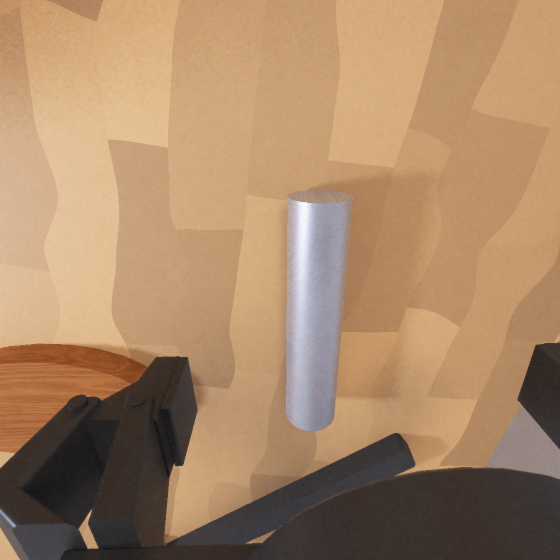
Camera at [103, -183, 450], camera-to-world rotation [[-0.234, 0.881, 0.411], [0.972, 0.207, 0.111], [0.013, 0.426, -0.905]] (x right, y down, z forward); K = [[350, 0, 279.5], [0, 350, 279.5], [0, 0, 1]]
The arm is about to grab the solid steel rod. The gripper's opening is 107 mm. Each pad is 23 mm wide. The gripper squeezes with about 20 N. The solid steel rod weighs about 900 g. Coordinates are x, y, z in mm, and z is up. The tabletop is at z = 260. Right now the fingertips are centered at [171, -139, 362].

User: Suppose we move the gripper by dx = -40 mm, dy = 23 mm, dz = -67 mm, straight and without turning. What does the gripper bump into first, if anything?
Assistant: Nothing

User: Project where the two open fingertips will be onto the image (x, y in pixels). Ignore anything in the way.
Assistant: [287, 224] and [521, 215]

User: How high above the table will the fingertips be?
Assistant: 34 mm

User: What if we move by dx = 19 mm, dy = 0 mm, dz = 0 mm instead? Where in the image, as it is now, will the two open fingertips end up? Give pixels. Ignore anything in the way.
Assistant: [186, 425] and [496, 414]

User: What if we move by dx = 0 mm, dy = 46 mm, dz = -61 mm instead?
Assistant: [312, 315] and [529, 307]
